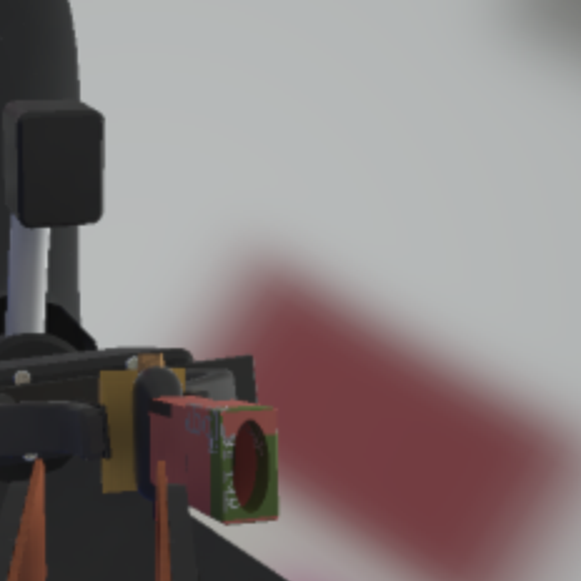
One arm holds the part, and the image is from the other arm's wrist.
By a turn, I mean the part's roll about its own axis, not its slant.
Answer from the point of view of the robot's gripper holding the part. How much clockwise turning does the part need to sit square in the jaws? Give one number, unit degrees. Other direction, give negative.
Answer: 5
